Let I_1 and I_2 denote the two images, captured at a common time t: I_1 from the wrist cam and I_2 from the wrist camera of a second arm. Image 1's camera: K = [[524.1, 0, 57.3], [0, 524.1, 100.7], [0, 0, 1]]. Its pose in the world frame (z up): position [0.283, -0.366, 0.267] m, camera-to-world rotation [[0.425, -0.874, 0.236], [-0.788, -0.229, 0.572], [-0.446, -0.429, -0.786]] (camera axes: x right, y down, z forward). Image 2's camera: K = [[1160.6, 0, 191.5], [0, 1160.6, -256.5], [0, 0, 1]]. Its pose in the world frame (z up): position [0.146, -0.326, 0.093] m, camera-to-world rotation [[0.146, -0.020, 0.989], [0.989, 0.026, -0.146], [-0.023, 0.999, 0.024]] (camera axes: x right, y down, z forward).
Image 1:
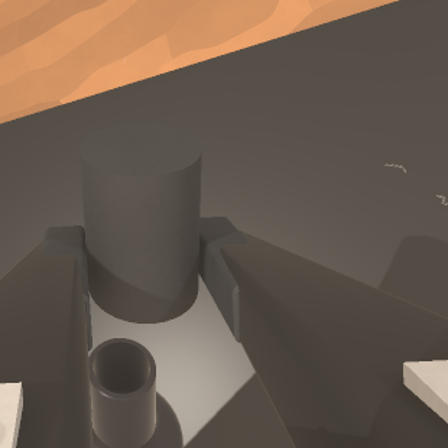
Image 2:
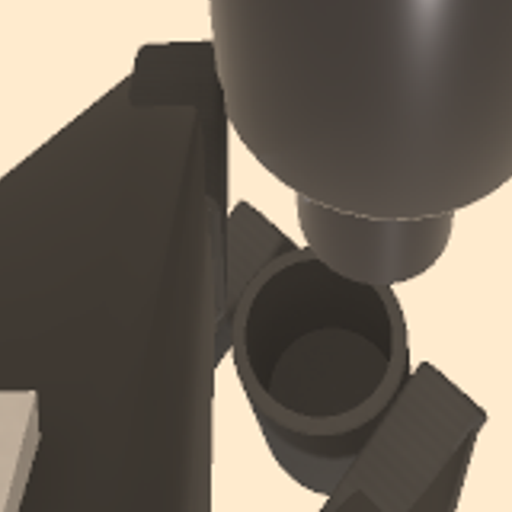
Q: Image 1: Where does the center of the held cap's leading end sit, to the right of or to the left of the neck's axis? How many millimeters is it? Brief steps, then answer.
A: Leading end at (142, 284), neck at (121, 366)
Gap along the axis ≈ 29.4 mm
Pushed straight on, it lands at (143, 381)
Its miss has a component of 21.3 px right
Scale that way ≈ 4.55 px/mm
Offset = 21.3 / 4.55 = 4.7 mm
So: Right, 4.7 mm
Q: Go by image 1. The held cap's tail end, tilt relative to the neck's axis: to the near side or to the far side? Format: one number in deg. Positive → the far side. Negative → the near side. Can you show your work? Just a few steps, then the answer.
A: If it were straight, the held cap would be seen about 43° from end-on
It's seen about 50° from end-on
Its tail end leans 50 - 43 = 7° to the far side, so its leading end points to the near side
So: +7
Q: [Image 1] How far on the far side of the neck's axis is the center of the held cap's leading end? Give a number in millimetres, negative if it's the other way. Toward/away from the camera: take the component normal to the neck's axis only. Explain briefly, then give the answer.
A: Image 1: leading end at (142, 284), neck at (121, 366)
Image 2: leading end at (318, 334), neck at (374, 209)
Let g be the gap along the axis, d the offset away from image 1's camera, and s the offset to the right in image 1
s ≈ 4.7 mm
In image 1 it looks 14.2 mm out along the axis: 0.58 g + 0.81 d - 0.02 s = 14.2
In image 2 it looks 14.4 mm out along the axis: 0.47 g - 0.77 d - 0.43 s = 14.4
Solving: g = 29.4 mm, d = -3.4 mm
So: -3.4
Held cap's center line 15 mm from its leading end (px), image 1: (141, 218)
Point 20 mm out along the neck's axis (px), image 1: (119, 304)
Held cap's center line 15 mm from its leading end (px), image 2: (327, 374)
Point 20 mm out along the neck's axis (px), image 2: (369, 299)
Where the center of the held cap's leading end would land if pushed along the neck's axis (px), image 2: (316, 208)
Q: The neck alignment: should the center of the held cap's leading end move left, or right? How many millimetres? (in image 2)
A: Right, 5.8 mm
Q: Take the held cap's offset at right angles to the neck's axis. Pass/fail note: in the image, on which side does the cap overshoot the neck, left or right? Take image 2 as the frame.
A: Left
